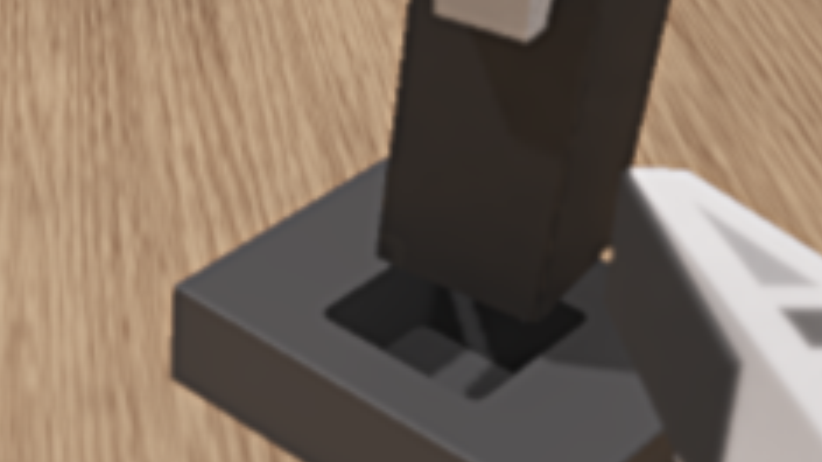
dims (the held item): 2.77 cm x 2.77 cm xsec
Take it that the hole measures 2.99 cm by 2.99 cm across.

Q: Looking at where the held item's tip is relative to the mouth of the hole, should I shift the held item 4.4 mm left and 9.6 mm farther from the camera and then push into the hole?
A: No. That move goes the wrong way. Twist the held item 7 degrees clockwise, as seen from its back end. Shift the held item 4.4 mm left and 9.6 mm closer to the camera. Then guide it straight in.
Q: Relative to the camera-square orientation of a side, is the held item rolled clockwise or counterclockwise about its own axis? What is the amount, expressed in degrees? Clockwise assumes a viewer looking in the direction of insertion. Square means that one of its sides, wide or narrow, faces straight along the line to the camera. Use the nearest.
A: clockwise, 22 degrees
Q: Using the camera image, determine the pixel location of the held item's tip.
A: [496, 247]
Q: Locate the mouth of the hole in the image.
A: [454, 315]
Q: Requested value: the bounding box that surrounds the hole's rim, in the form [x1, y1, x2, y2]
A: [316, 235, 593, 405]
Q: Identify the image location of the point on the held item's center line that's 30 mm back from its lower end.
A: [526, 78]
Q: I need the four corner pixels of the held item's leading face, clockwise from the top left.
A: [371, 256], [460, 177], [619, 238], [536, 325]
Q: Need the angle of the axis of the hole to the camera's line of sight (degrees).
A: 53 degrees
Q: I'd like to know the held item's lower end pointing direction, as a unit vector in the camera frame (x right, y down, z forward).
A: [0.02, 0.78, 0.62]
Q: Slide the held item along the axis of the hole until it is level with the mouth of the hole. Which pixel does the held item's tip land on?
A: [489, 283]
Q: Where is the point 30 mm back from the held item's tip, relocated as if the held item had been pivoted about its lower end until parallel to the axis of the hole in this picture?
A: [526, 78]
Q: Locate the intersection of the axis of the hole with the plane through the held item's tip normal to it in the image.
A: [460, 278]
